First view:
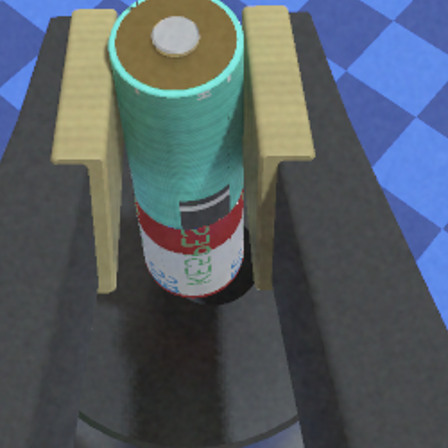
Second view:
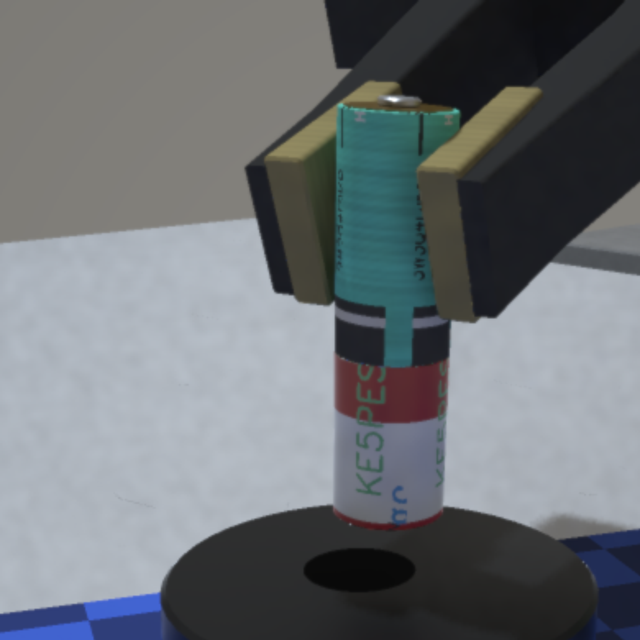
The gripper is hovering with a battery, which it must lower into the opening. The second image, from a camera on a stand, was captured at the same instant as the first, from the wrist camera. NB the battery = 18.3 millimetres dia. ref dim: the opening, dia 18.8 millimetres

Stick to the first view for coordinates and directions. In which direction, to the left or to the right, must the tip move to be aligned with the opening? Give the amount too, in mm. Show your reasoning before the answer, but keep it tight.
Tip at [193, 251], opening at [212, 258]
Gap along the axis ≈ 10.2 mm
Pushed straight in, it lands at [194, 273]
Its miss has a component of 18.3 px to the left
Scale that way ≈ 5.15 px/mm
Offset = 18.3 / 5.15 = 3.6 mm
Answer: right, 3.6 mm

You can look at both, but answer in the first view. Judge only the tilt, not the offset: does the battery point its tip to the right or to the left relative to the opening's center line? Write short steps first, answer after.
Tip at [193, 251]
50 mm back along its center line: [181, 101]
If it were straight, that would be at [190, 108]
The difference has a component of 9.8 px to the left
At about 6.85 px/mm, that's 9.8 / 6.85 = 1.4 mm
Its upper end leans asin(1.4 / 50) = 2° that way, so its tip points to the right
Answer: right

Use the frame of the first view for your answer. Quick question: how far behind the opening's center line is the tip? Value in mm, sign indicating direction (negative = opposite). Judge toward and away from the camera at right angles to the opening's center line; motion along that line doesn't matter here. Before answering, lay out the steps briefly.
The first view: tip at [193, 251], opening at [212, 258]
The second view: tip at [388, 510], opening at [359, 569]
Let g be the gap along the axis, d the offset away from the first view's camera, and s the offset to the right in the first view
s ≈ -3.5 mm
In the first view it looks 1.2 mm out along the axis: 0.4 g + 0.92 d + 0.02 s = 1.2
In the second view it looks 9.7 mm out along the axis: 0.92 g - 0.34 d + 0.2 s = 9.7
Solving: g = 10.2 mm, d = -3.0 mm
Answer: -3.0

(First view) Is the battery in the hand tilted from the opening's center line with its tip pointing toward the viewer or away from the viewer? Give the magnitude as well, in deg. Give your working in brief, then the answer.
If it were straight, the battery would be seen about 24° from end-on
It's seen about 25° from end-on
Its upper end leans 25 - 24 = 1° away from the viewer, so its tip points toward the viewer
Answer: toward, 1°
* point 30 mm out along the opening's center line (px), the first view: [213, 186]
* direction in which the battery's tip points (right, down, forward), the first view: [0.06, 0.63, 0.78]
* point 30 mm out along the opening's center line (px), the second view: [360, 396]
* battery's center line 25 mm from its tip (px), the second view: [391, 365]
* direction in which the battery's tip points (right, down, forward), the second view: [-0.05, 0.94, 0.33]
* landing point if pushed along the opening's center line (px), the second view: [387, 567]
